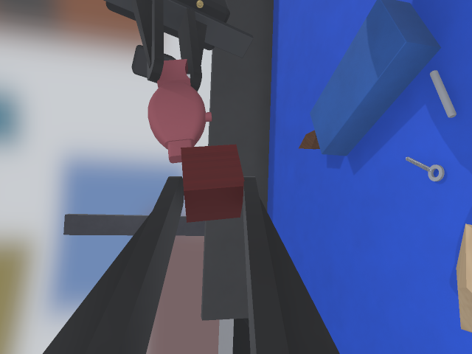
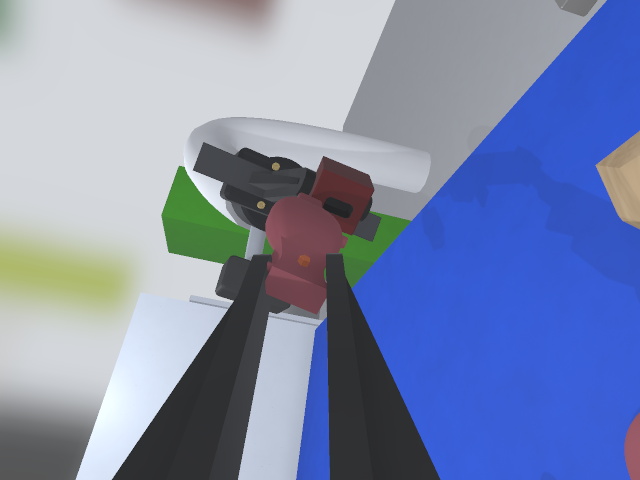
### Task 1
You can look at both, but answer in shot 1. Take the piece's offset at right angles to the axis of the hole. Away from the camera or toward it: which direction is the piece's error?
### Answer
Toward the camera.
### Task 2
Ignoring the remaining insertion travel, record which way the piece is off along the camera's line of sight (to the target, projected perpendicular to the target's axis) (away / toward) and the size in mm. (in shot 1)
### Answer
Toward, 3 mm
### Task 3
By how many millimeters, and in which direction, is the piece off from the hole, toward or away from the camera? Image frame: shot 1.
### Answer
3 mm toward the camera
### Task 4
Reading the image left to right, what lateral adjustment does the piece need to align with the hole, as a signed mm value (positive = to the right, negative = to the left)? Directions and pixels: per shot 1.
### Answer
+13 mm
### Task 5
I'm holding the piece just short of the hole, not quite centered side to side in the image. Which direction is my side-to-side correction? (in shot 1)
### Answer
Rightward.
